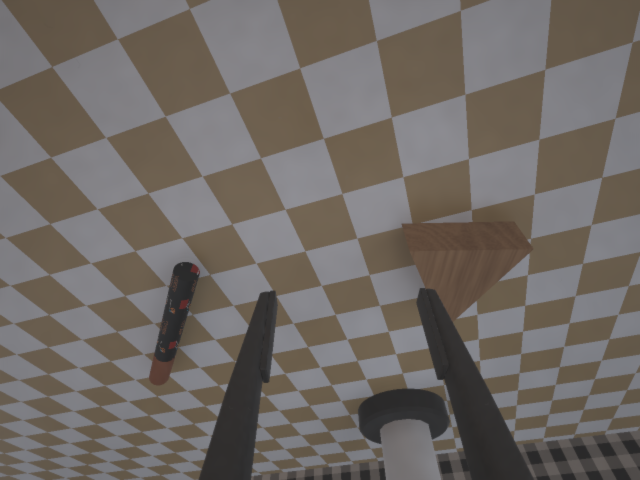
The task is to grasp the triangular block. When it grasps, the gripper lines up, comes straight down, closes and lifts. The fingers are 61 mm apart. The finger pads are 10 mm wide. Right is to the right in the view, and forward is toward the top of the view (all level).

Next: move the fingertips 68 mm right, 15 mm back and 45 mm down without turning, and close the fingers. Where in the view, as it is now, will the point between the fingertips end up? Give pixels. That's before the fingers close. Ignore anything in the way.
(462, 251)

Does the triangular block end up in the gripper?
No
